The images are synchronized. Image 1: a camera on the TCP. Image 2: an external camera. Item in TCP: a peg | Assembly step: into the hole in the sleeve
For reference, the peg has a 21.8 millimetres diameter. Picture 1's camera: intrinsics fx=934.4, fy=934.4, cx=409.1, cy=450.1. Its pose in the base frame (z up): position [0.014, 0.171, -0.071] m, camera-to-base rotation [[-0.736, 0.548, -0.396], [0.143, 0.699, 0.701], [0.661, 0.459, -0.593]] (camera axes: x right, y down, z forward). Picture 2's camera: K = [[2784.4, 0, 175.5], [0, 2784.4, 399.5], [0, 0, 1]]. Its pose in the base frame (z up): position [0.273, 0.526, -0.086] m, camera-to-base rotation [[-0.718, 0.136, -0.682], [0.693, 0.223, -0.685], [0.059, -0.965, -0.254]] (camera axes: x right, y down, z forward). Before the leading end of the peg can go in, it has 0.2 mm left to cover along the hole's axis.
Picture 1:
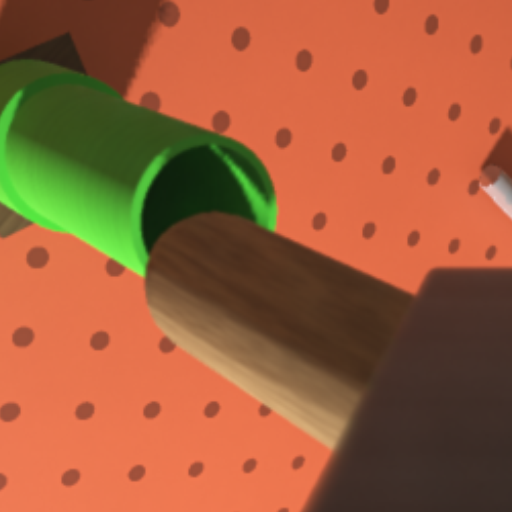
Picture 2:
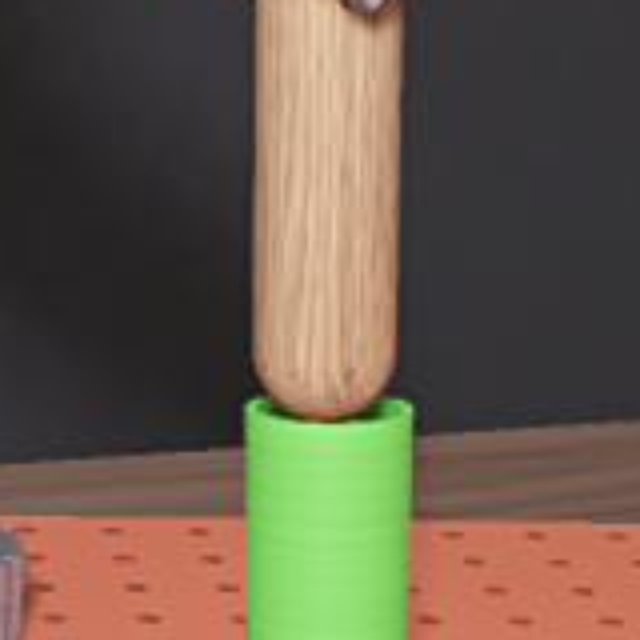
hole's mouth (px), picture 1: (207, 219)
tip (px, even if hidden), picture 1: (183, 267)
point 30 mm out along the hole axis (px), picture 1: (318, 272)
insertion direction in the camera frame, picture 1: [-0.65, -0.40, 0.65]
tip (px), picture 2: (323, 417)
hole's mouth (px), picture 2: (329, 408)
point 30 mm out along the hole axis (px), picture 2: (332, 217)
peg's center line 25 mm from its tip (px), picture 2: (325, 256)
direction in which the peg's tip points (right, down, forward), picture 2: [0.00, 0.98, 0.20]
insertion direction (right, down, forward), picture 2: [0.00, 0.98, 0.20]
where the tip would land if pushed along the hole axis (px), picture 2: (323, 418)
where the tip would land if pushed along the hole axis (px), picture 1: (183, 266)
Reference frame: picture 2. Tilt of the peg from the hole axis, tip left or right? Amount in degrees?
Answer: 0°
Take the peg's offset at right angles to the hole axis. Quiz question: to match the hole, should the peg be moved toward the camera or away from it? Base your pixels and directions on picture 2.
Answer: Away from it
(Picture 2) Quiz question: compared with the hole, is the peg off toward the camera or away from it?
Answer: Toward it
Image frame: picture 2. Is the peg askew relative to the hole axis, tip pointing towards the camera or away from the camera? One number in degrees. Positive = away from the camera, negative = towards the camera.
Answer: 0
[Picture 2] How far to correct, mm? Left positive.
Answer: -0.9 mm
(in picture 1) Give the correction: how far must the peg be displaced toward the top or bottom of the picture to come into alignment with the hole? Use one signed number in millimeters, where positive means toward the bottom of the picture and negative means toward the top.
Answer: -8.4 mm
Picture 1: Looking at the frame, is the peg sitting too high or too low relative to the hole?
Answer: Too low
